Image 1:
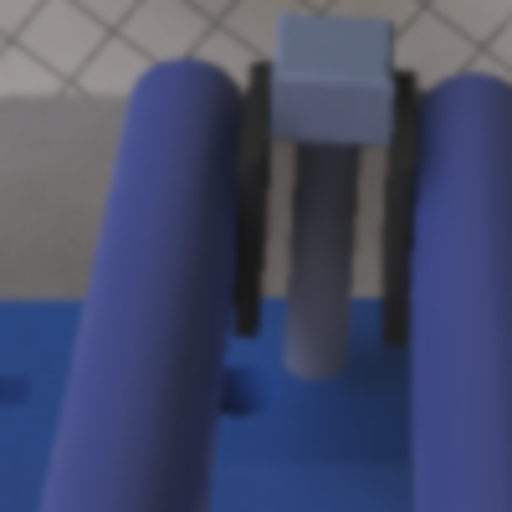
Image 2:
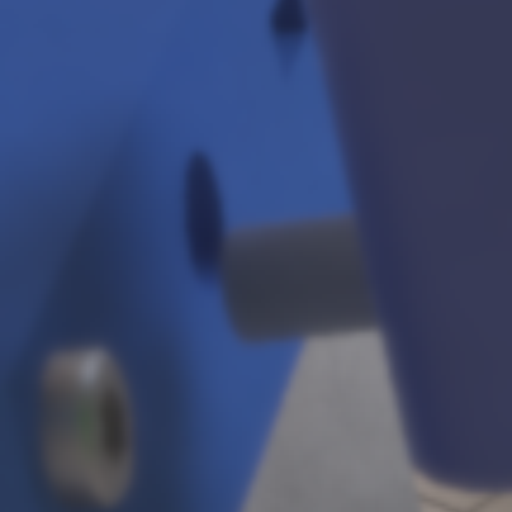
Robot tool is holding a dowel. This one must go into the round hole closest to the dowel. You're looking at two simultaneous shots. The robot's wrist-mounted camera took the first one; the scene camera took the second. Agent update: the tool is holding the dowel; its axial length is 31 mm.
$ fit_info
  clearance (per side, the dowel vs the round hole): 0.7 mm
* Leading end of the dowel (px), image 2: (243, 285)
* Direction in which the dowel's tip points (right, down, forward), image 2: [-0.98, 0.12, 0.14]
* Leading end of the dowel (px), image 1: (315, 357)
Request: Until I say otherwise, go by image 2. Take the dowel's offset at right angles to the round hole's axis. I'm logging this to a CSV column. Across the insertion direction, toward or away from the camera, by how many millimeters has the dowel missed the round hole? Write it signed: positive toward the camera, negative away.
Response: 5.7
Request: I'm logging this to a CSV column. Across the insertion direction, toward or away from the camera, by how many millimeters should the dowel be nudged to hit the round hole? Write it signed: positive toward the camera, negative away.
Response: -5.7
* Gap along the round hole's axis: 3.1 mm
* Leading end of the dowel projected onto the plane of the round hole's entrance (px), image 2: (177, 292)
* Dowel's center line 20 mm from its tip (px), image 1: (327, 158)
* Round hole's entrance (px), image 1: (240, 390)
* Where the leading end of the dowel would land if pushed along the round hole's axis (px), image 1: (316, 388)
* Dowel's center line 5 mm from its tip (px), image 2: (346, 273)
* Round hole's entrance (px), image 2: (204, 222)
